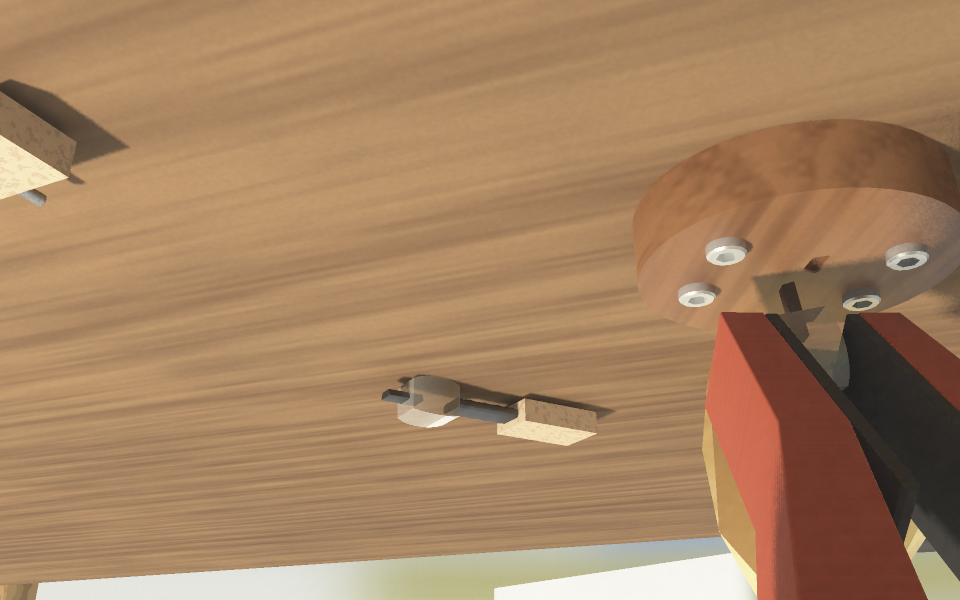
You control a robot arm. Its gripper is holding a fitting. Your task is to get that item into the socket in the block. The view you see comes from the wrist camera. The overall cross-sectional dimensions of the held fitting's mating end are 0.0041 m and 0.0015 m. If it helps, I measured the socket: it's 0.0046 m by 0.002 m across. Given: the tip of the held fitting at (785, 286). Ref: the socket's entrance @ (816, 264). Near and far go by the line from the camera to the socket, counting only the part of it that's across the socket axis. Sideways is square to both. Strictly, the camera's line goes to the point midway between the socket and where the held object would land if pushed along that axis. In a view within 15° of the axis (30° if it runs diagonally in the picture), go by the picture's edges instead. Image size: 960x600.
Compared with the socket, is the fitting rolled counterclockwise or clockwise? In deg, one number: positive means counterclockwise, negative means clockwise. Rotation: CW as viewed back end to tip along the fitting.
13.1
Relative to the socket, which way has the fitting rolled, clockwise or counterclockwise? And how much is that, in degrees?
13.1 deg counterclockwise
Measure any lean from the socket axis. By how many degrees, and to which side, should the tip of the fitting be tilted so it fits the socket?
5.4° to the right
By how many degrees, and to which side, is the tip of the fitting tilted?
5.4° to the left
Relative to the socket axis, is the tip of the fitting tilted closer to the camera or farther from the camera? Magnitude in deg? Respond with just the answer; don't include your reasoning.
9.1 deg closer
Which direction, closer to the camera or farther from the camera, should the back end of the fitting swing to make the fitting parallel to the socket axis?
Closer
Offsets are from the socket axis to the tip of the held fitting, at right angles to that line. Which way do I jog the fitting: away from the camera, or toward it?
toward
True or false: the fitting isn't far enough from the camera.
False
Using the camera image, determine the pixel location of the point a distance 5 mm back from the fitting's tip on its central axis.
(795, 322)
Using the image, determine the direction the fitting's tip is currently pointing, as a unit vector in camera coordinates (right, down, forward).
[-0.15, -0.94, 0.32]
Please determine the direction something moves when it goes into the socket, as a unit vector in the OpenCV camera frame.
[-0.01, -0.90, 0.43]
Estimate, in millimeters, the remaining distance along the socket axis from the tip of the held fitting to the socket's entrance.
2 mm
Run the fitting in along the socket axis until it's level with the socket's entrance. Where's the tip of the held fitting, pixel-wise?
(784, 276)
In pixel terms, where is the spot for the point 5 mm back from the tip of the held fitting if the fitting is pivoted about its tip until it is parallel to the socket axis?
(791, 321)
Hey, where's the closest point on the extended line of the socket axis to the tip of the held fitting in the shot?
(818, 274)
